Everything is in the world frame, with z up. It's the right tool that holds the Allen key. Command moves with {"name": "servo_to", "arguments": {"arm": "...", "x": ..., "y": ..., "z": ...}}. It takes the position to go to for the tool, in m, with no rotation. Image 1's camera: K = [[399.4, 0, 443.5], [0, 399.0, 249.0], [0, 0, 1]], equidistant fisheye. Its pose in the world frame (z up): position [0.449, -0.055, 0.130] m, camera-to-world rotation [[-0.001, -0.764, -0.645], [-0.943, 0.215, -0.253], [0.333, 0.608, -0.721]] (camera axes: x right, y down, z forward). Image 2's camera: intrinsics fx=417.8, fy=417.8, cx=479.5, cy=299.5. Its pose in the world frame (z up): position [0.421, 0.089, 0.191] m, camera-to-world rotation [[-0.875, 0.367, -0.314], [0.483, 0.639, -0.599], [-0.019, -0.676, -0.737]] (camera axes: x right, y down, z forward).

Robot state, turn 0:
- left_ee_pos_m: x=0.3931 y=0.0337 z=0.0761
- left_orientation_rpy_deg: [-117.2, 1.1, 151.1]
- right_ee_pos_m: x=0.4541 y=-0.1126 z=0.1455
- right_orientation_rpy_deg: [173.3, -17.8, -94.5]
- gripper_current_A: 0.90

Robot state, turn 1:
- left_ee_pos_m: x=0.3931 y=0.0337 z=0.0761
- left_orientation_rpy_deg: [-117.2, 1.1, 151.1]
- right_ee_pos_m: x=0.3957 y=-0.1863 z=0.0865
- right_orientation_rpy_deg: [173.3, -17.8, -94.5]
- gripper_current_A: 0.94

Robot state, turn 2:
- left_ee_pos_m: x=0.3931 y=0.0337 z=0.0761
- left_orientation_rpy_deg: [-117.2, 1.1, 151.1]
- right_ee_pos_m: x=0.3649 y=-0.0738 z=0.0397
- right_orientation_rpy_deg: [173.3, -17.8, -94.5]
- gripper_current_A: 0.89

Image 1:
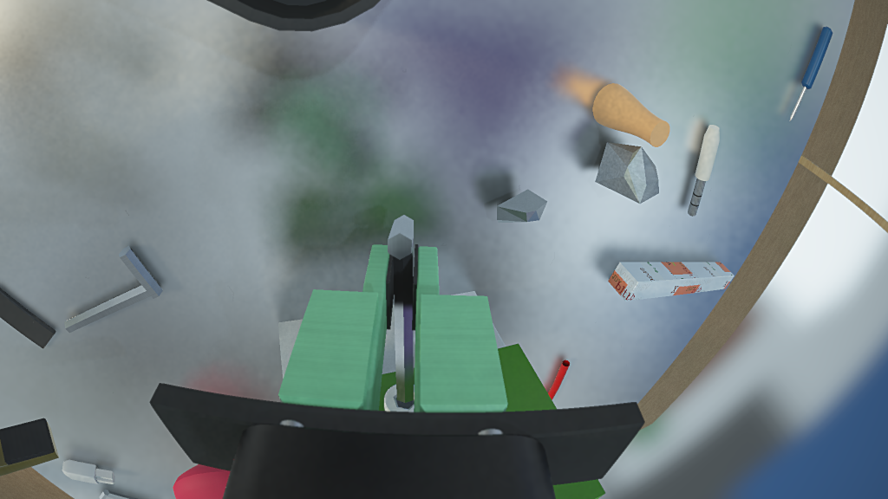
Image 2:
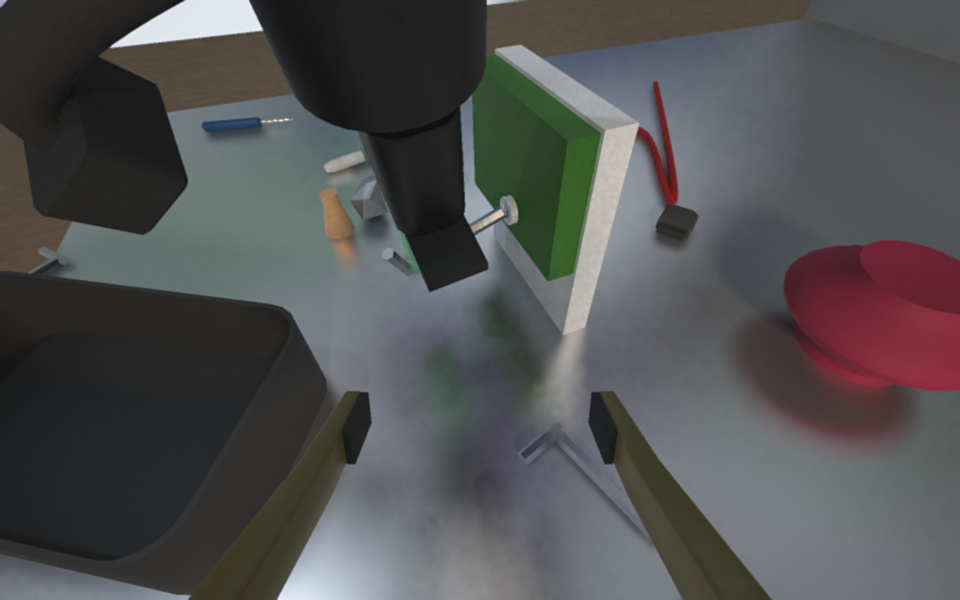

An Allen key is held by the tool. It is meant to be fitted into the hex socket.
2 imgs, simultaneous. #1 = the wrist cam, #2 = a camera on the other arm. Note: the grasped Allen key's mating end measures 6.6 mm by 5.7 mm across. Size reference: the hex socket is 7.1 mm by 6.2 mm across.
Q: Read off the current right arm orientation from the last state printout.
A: [173.3, -17.8, -94.5]
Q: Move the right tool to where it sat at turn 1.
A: {"name": "servo_to", "arguments": {"arm": "right", "x": 0.3957, "y": -0.1863, "z": 0.0865}}
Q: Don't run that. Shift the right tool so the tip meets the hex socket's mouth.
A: {"name": "servo_to", "arguments": {"arm": "right", "x": 0.3636, "y": -0.0737, "z": 0.0396}}
